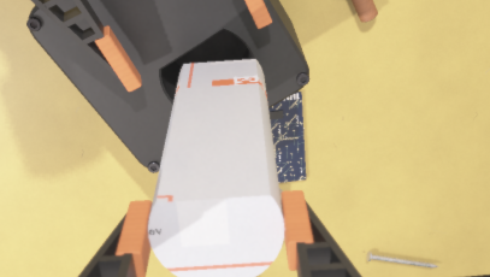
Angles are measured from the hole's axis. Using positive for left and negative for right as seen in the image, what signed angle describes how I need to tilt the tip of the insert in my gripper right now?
2°
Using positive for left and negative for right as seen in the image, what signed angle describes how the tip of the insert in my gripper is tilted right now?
-2°
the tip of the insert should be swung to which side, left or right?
left
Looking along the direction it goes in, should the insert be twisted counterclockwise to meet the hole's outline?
Yes.
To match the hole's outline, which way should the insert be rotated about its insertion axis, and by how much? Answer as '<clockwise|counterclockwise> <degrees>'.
counterclockwise 28
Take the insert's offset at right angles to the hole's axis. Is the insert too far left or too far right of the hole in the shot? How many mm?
Right, 6.0 mm
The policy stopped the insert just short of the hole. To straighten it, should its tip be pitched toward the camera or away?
Its tip should be pitched toward the camera.
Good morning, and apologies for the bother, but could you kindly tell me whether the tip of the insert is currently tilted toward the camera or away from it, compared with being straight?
Away
